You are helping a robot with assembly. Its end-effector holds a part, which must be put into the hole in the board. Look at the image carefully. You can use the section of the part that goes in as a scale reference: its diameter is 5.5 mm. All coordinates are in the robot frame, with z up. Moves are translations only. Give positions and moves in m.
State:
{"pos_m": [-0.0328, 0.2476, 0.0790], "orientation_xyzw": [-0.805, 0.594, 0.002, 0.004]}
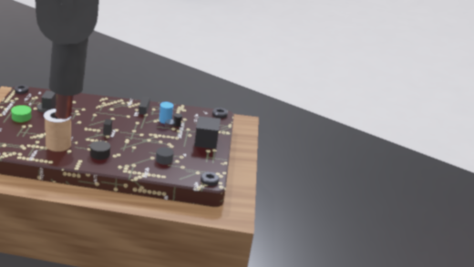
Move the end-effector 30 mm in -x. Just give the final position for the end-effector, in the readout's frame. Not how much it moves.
[-0.0628, 0.2476, 0.0790]
